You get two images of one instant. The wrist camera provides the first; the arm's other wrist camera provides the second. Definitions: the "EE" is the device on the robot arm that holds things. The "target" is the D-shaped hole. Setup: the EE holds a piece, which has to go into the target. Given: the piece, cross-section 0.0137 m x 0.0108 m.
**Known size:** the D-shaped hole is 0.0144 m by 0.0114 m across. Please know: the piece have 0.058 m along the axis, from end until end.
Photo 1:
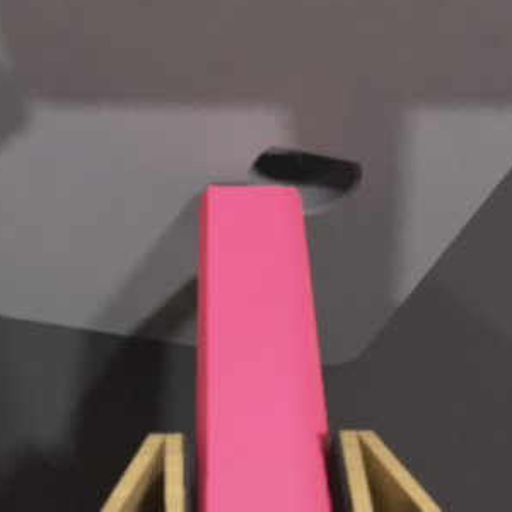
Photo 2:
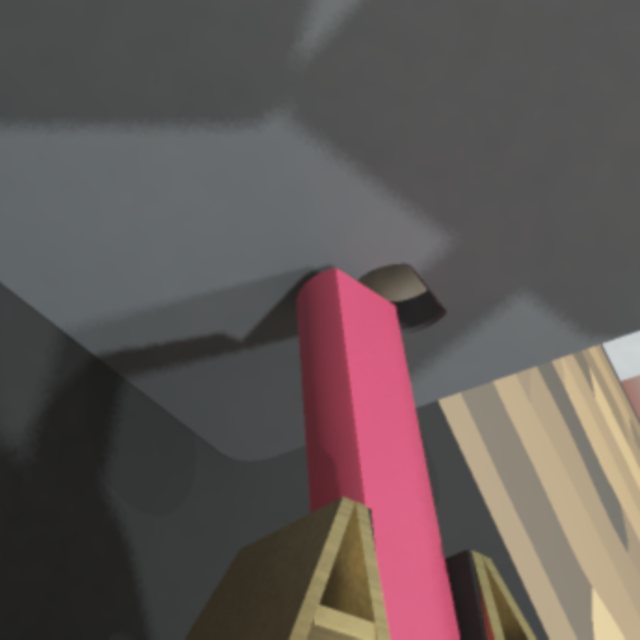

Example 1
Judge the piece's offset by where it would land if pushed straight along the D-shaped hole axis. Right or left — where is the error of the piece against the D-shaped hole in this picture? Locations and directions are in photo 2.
Left
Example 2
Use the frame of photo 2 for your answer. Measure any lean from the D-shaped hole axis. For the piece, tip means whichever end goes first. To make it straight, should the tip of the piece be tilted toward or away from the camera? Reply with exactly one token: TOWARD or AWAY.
TOWARD
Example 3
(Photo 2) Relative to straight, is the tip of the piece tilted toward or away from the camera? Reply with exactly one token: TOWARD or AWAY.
AWAY
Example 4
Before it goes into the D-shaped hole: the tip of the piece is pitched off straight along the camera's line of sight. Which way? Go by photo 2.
Away from the lens
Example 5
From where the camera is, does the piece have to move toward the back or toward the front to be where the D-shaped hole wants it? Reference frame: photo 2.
back
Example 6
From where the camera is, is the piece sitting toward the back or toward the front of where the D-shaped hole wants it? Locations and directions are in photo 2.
front
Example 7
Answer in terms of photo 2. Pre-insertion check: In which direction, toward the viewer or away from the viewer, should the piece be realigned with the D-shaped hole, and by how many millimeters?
Away from the viewer, 3 mm
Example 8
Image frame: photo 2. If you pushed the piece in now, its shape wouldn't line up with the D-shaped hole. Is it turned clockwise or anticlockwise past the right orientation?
It's turned anticlockwise past it.
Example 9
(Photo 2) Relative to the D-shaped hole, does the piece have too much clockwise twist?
No.
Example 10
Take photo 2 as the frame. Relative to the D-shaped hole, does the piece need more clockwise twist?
Yes.
